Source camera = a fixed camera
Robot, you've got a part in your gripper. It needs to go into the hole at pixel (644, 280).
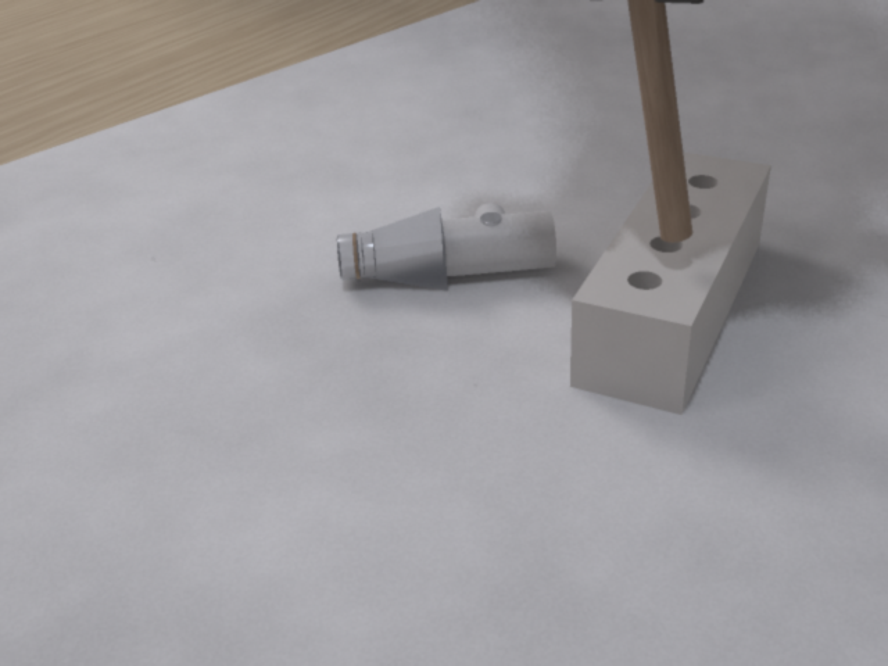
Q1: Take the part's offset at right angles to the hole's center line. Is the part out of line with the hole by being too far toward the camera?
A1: No

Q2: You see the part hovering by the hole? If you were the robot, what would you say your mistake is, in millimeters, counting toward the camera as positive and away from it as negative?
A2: -6.9 mm

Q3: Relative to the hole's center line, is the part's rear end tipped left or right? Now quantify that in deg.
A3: Left, 11 degrees

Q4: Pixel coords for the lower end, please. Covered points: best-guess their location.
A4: [676, 234]

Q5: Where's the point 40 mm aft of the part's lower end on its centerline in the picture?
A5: [653, 54]

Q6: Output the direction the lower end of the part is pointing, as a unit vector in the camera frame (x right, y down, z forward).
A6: [0.24, 0.82, 0.52]

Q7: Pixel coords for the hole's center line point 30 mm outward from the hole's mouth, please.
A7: [654, 152]

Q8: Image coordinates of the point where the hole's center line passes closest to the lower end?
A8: [647, 249]

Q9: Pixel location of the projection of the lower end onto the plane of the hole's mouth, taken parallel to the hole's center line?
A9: [673, 265]
